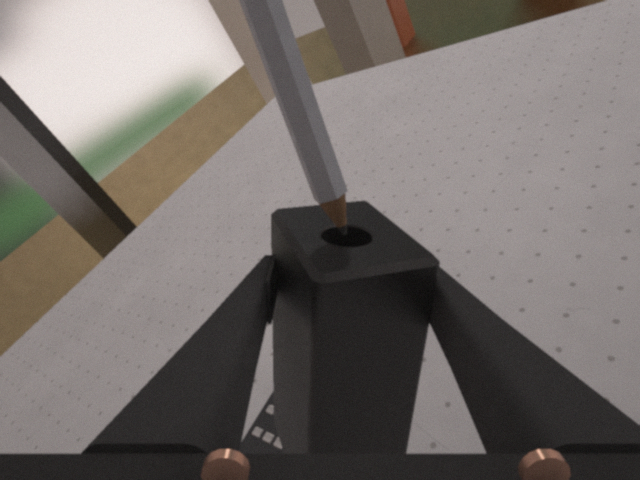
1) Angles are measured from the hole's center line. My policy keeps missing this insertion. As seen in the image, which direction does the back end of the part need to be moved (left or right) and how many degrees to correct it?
Right, 22 degrees

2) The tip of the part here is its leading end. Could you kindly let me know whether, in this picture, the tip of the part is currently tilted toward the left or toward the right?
The tip is tilted toward the right.
